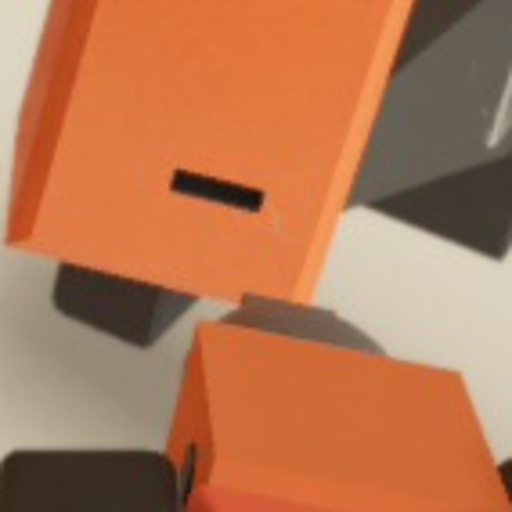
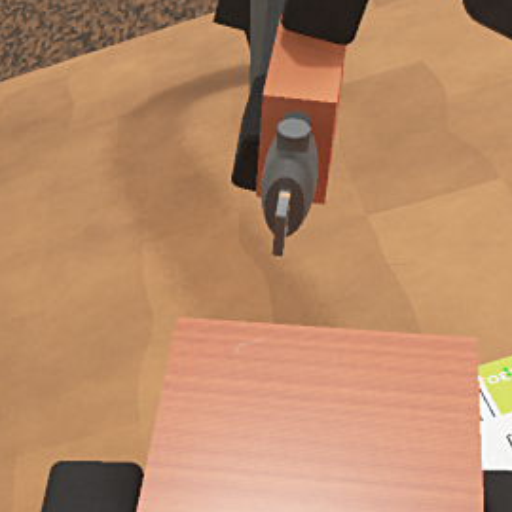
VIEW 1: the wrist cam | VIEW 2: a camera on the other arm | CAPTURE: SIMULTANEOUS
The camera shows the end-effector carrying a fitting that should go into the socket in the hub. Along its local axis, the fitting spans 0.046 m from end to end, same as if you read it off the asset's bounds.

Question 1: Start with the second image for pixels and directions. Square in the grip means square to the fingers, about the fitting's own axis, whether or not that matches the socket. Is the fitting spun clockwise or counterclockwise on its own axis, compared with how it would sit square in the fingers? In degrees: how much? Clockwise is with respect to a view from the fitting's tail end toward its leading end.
12° clockwise
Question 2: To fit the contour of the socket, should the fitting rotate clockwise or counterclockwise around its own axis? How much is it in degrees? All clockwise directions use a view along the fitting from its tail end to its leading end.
3° clockwise
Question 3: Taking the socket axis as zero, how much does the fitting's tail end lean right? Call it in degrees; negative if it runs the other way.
2
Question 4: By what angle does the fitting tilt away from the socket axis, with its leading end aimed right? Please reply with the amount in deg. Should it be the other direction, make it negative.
-2
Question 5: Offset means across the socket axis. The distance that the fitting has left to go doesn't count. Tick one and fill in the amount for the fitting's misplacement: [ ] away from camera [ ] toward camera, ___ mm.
Toward camera, 3.5 mm
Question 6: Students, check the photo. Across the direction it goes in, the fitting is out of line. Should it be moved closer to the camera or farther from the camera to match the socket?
Farther
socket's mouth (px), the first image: [217, 190]
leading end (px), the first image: [286, 308]
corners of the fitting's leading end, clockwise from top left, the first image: [242, 290], [335, 309], [331, 326], [237, 308]
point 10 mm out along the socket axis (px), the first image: [224, 247]
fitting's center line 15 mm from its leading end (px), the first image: [310, 413]
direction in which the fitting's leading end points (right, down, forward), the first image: [0.02, -0.34, 0.94]
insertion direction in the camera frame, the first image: [0.03, -0.37, 0.93]
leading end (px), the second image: [278, 236]
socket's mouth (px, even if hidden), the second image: [264, 375]
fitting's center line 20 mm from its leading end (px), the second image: [299, 126]
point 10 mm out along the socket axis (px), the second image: [274, 306]
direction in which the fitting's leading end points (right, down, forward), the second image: [-0.18, 0.70, -0.69]
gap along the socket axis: 16.9 mm
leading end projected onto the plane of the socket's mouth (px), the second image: [263, 349]
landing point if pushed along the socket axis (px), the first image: [268, 206]
